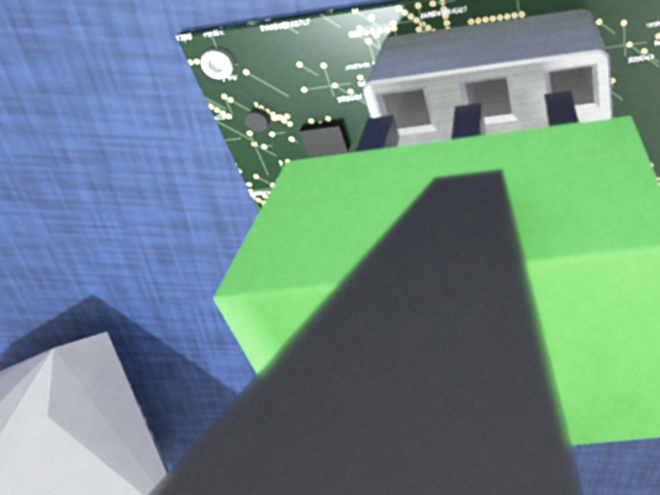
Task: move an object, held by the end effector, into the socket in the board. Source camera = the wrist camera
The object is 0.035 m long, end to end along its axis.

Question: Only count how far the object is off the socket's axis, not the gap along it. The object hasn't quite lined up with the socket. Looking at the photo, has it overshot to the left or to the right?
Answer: It has overshot to the left.
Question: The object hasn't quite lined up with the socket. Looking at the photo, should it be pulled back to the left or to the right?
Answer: It should be pulled back to the right.
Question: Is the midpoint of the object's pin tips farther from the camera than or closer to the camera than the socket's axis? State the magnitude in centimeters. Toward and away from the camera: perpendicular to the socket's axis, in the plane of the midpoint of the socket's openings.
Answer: closer, 0.04 cm
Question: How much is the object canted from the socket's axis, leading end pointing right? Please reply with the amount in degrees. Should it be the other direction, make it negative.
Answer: -0.4
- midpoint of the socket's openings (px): [495, 136]
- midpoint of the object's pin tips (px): [477, 152]
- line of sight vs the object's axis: 34.2°
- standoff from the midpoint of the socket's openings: 0.48 cm
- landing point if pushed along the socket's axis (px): [478, 134]
